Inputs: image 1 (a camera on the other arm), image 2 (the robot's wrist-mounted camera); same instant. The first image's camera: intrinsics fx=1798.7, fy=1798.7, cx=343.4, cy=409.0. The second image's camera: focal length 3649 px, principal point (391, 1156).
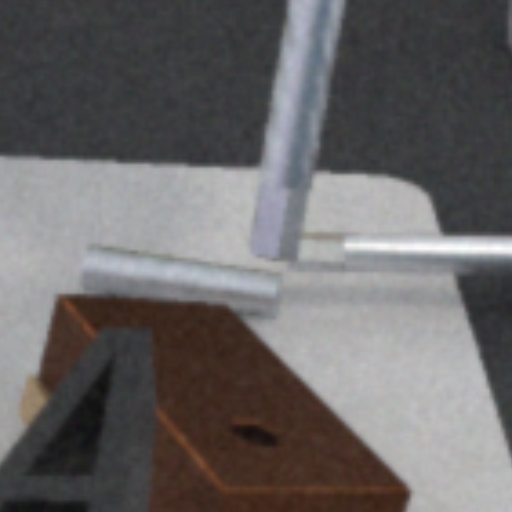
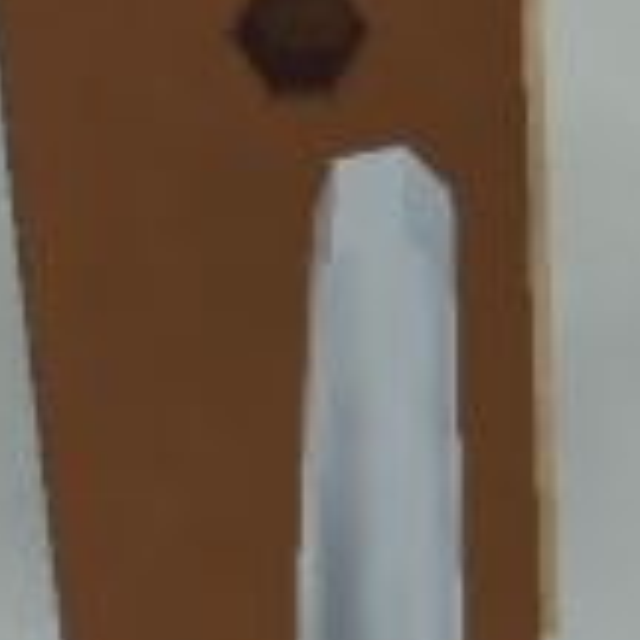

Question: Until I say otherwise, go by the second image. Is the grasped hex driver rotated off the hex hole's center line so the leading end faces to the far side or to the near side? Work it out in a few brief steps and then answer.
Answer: Leading end at (382, 202)
30 mm back along its center line: (380, 536)
If it were straight, that would be at (367, 436)
The difference has a component of 102.5 px to the far side
At about 20.26 px/mm, that's 102.5 / 20.26 = 5.1 mm
Its tail end leans asin(5.1 / 30) = 10° that way, so its leading end points to the near side
Answer: near side
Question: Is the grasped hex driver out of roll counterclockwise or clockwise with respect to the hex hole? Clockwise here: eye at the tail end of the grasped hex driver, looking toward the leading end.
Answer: counterclockwise
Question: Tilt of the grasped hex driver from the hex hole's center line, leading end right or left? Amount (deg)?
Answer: 2° left
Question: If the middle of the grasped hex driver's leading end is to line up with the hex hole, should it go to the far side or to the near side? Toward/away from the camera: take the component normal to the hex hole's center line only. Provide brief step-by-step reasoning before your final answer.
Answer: The second image: leading end at (382, 202), hex hole at (297, 38)
The first image: leading end at (272, 256), hex hole at (256, 432)
Let g be the gap along the axis, d the offset away from the second image's camera, and s the offset to the right in the second image
s ≈ 5.5 mm
In the second image it looks 7.4 mm out along the axis: 0.31 g + 0.95 d - 0.04 s = 7.4
In the first image it looks 23.5 mm out along the axis: 0.91 g + 0.37 d - 0.17 s = 23.5
Solving: g = 27.2 mm, d = -0.9 mm
Answer: far side
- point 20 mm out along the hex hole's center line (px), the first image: (293, 306)
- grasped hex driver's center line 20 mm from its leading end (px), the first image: (297, 109)
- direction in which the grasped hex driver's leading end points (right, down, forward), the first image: [-0.18, 0.95, 0.26]
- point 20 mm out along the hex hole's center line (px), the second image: (282, 156)
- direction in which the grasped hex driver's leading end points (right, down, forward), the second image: [0.00, -0.70, 0.71]
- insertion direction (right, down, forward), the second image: [0.02, -0.57, 0.82]
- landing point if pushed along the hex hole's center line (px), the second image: (392, 37)
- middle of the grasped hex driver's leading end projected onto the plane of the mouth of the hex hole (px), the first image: (222, 431)
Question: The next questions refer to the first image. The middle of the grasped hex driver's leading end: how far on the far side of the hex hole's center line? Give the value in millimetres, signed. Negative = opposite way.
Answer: -2.9
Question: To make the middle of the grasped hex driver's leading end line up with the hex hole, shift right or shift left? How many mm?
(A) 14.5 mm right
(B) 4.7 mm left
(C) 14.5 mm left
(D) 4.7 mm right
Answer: D
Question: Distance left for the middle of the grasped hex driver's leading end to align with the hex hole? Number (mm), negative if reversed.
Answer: -4.7
